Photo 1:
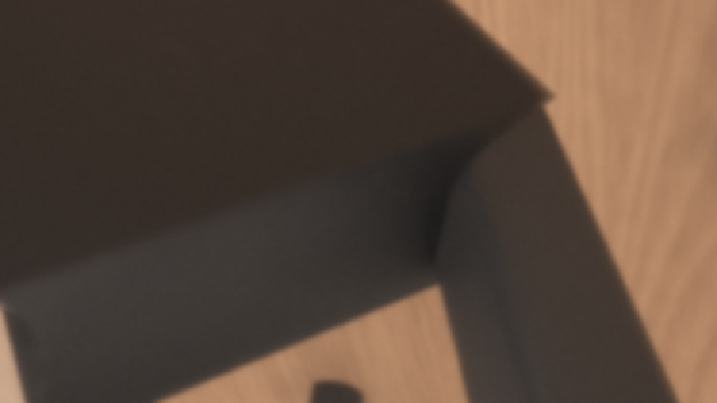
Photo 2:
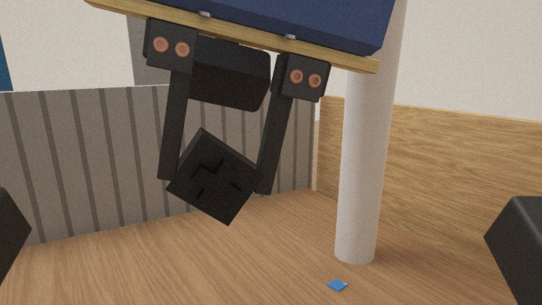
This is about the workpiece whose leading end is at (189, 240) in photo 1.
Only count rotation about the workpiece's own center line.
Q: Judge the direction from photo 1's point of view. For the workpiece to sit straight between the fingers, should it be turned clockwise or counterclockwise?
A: Clockwise
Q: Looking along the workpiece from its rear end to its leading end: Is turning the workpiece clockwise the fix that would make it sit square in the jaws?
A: Yes
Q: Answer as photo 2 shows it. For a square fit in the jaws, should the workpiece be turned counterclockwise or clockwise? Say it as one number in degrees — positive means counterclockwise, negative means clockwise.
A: 24
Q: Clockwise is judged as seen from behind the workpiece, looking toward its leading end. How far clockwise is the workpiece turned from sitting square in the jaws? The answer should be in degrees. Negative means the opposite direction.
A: -24
